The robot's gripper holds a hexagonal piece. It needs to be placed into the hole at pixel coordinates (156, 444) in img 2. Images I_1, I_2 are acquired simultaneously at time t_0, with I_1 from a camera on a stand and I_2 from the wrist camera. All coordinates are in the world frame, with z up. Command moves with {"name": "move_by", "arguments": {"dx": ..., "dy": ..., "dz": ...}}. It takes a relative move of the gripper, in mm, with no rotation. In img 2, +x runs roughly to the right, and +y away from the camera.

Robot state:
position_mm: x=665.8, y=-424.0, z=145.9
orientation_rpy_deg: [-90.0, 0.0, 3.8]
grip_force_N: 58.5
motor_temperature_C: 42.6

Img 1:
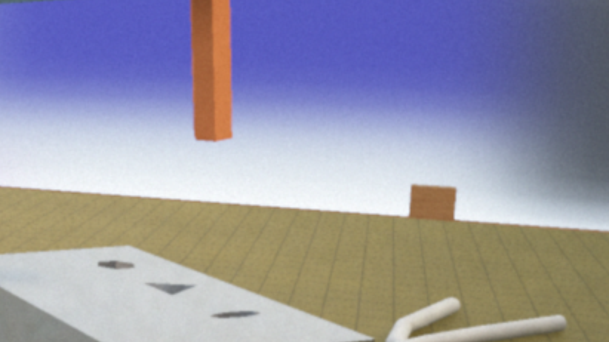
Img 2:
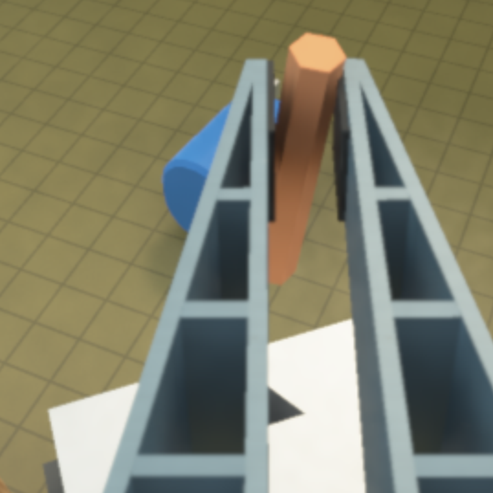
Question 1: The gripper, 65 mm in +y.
{"name": "move_by", "arguments": {"dx": 0.0, "dy": 65.0, "dz": 0.0}}
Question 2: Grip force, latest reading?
58.5 N
